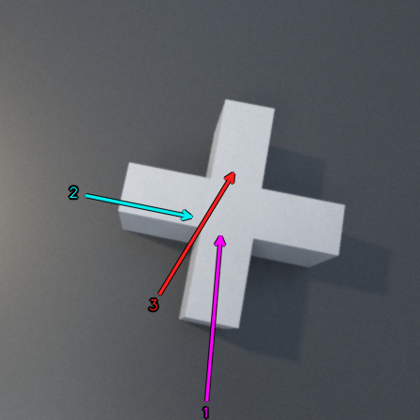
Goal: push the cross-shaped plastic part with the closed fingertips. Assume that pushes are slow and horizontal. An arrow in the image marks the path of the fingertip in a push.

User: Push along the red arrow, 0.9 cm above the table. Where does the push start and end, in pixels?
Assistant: From (159, 293) to (232, 174)

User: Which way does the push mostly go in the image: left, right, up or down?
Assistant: up

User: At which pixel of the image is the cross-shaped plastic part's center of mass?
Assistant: (224, 218)

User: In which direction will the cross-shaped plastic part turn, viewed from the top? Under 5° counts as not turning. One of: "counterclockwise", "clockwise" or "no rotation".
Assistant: clockwise
